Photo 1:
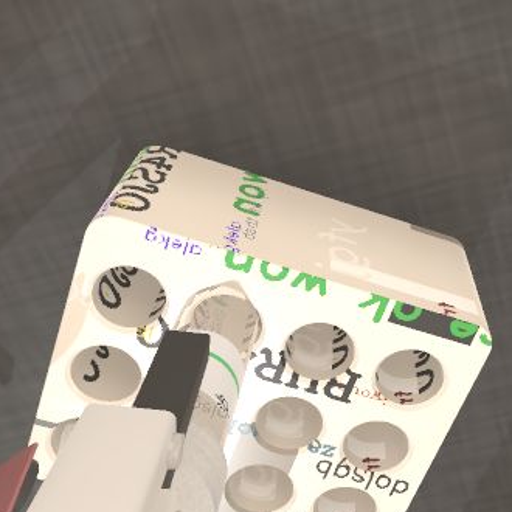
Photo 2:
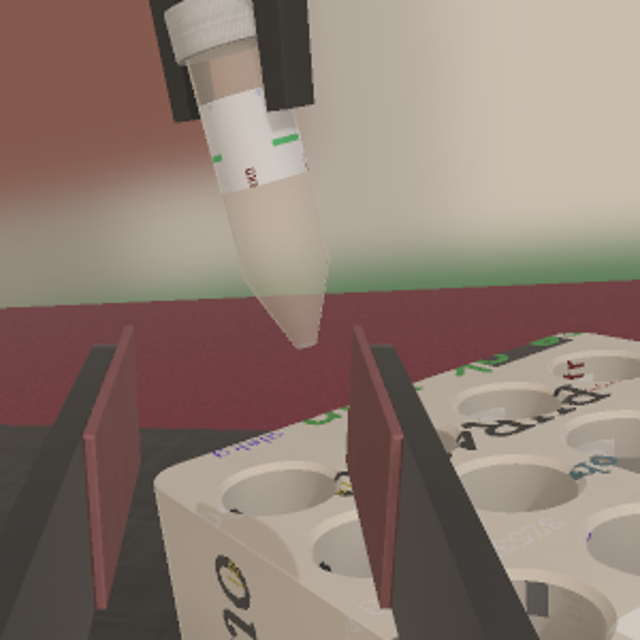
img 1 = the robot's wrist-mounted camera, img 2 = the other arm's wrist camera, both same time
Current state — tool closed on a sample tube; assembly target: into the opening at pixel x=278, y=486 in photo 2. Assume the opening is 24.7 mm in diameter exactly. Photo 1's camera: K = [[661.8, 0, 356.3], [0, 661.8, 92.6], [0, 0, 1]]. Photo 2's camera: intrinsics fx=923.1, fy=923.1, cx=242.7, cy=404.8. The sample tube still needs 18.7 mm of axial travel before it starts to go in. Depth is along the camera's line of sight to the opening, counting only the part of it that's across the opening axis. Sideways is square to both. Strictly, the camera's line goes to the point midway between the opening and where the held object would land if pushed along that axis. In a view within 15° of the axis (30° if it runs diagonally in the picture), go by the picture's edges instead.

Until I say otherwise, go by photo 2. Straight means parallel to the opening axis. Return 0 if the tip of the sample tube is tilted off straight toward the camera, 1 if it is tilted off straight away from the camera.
0
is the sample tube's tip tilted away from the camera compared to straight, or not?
no
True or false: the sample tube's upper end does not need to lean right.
false
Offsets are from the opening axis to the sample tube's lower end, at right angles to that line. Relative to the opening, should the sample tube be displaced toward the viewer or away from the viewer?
Toward the viewer
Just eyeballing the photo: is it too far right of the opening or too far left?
It's too far right.
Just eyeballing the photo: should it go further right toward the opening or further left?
It should go further left.
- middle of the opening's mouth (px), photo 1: (127, 300)
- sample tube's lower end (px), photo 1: (233, 287)
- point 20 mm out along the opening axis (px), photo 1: (107, 341)
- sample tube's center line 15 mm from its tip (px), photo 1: (222, 314)
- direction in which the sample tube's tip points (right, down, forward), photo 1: [0.01, -0.20, 0.98]
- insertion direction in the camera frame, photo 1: [-0.02, -0.33, 0.94]
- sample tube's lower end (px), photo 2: (306, 345)
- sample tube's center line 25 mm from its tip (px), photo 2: (281, 247)
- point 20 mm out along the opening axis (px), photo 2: (266, 398)
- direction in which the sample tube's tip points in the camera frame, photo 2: [0.26, 0.93, 0.25]
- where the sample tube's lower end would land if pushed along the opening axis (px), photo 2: (314, 415)
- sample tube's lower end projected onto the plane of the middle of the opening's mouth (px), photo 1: (242, 252)
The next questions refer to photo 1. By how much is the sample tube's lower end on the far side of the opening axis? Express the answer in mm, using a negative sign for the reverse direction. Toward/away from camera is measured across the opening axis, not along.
-31.5
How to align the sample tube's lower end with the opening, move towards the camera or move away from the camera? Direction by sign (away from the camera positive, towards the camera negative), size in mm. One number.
+31.5
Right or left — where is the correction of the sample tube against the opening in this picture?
Left
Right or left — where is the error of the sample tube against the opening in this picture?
Right
